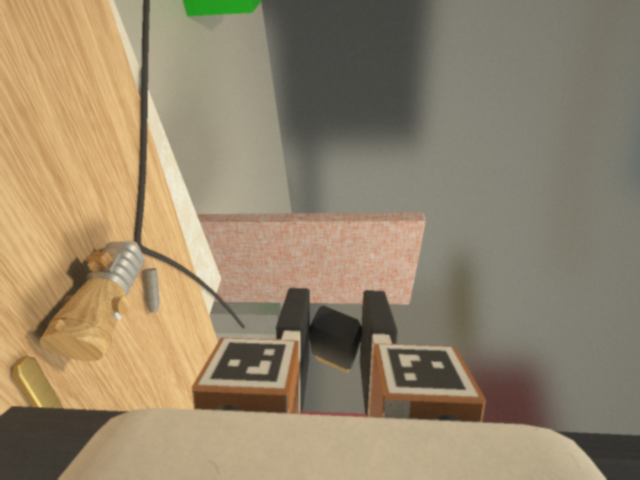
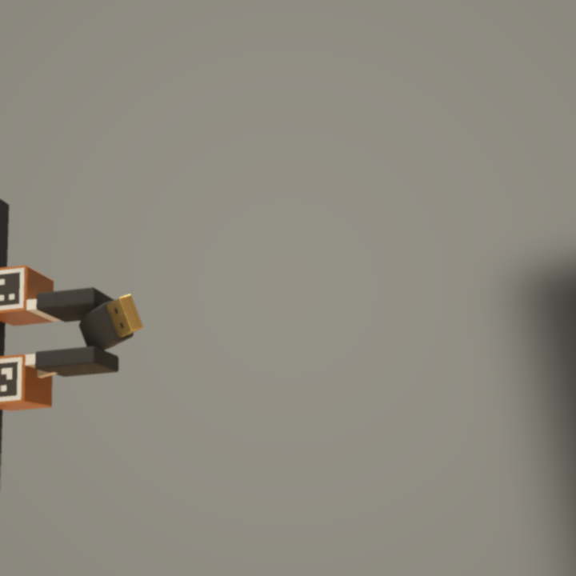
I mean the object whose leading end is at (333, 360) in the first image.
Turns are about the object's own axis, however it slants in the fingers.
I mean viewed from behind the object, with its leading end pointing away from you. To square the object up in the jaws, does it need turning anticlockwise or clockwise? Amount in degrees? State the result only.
anticlockwise, 21°
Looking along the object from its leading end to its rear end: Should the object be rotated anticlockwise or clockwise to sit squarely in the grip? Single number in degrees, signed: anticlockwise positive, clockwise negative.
-21
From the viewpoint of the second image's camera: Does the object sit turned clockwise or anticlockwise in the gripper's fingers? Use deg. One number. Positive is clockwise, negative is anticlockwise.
-21
